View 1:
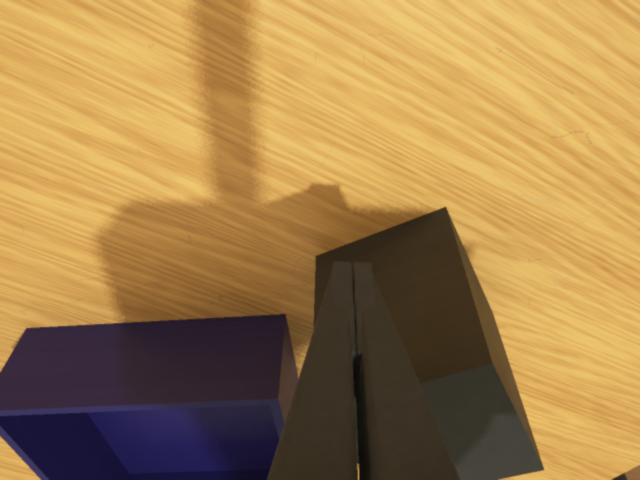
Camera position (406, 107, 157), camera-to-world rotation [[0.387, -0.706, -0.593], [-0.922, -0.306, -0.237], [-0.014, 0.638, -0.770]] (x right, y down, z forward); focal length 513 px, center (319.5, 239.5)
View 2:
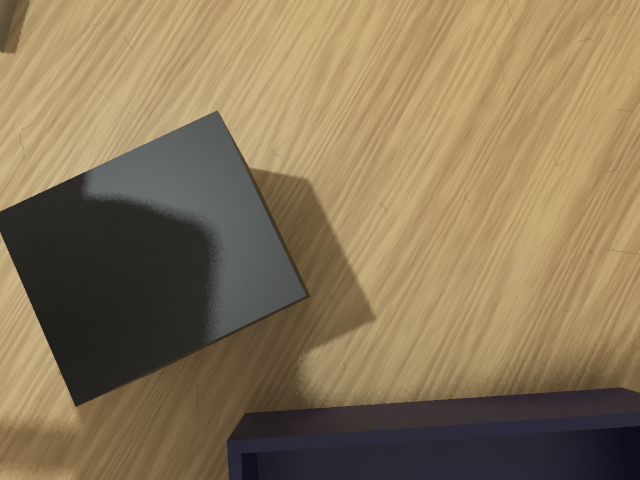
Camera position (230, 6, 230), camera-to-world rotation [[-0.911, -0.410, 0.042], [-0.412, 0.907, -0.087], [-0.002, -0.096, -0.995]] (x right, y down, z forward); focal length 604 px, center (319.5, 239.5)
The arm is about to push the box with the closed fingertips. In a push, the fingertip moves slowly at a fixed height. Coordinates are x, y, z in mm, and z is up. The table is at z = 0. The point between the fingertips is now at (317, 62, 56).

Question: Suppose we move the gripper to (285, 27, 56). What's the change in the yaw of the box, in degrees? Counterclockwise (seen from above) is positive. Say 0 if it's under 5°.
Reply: 0
